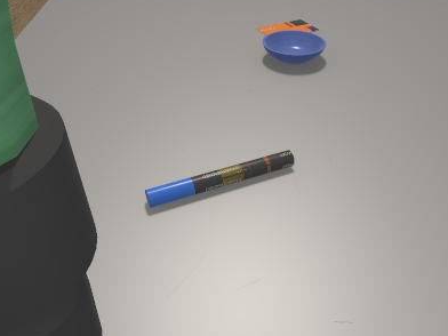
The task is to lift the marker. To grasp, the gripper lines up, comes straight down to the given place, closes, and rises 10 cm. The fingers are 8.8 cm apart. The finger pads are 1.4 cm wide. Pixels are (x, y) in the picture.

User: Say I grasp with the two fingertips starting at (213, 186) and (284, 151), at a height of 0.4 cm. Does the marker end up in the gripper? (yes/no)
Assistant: no
